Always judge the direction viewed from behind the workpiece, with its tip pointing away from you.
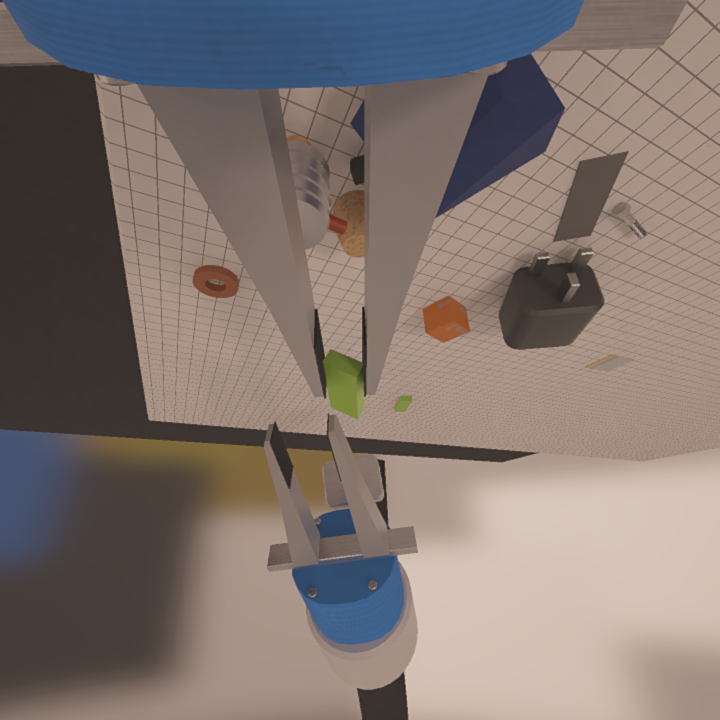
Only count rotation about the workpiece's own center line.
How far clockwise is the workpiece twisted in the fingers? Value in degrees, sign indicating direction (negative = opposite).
28
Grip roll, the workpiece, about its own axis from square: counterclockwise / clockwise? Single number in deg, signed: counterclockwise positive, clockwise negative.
-28
